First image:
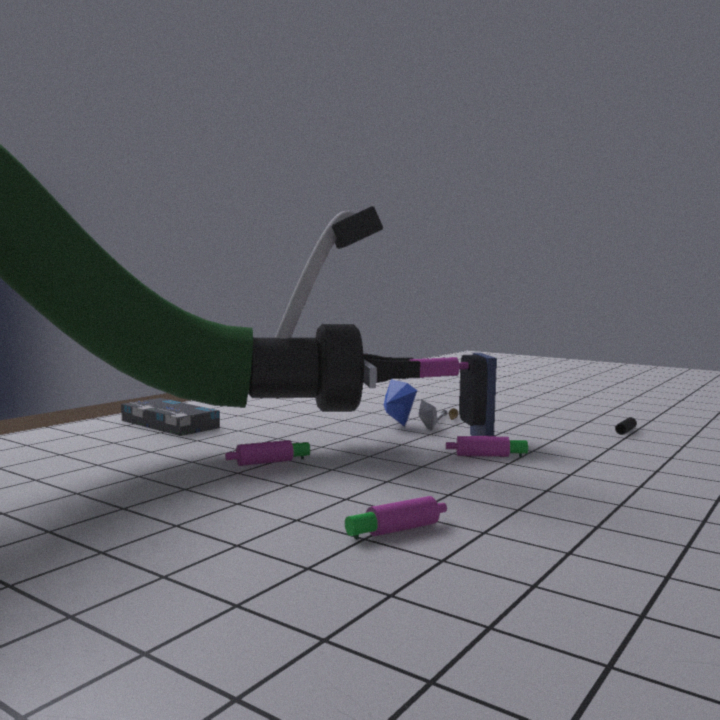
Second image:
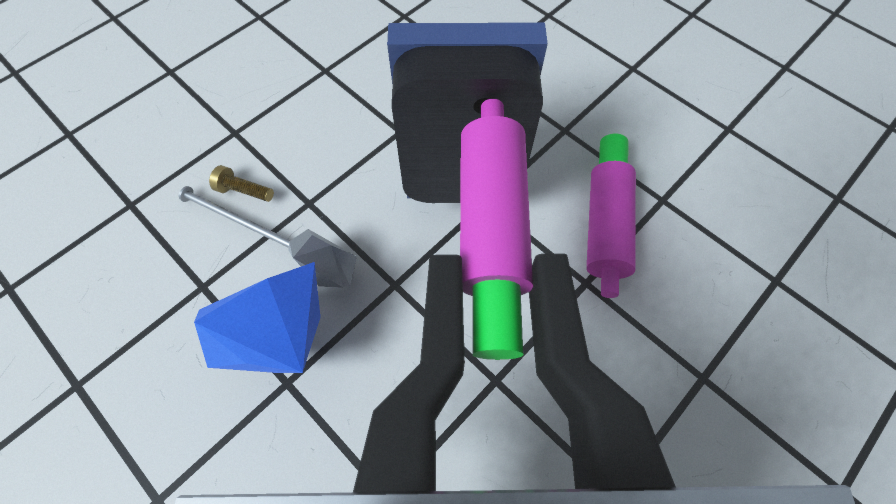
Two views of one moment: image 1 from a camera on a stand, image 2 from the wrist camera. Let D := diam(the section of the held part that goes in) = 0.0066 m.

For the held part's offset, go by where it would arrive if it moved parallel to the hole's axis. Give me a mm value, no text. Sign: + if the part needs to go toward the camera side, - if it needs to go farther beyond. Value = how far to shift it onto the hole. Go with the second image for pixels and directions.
-2
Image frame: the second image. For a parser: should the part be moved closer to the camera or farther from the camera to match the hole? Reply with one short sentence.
It should be moved farther from the camera.
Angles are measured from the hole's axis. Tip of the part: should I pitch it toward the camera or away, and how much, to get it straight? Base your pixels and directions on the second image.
Away, 3°
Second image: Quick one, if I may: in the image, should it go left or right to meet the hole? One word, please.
left
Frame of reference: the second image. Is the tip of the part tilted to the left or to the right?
The tip is tilted to the right.
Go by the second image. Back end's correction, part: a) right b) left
a
